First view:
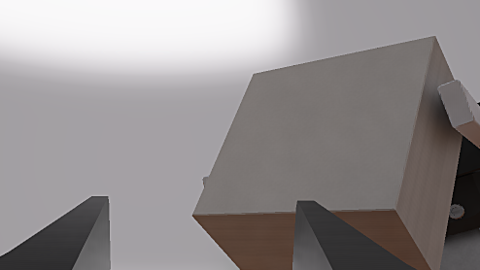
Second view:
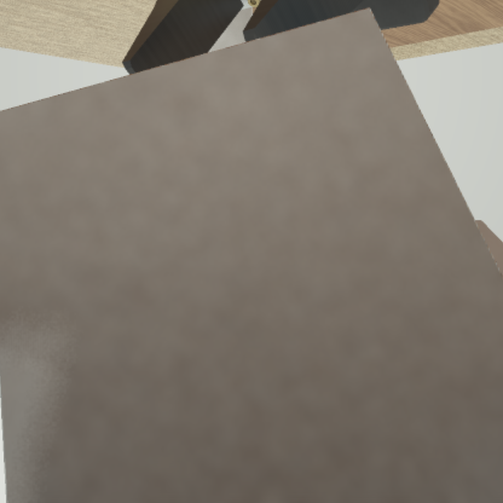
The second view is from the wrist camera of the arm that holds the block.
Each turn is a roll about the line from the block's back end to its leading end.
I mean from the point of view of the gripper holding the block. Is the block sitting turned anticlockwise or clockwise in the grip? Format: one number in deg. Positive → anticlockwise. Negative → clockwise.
18
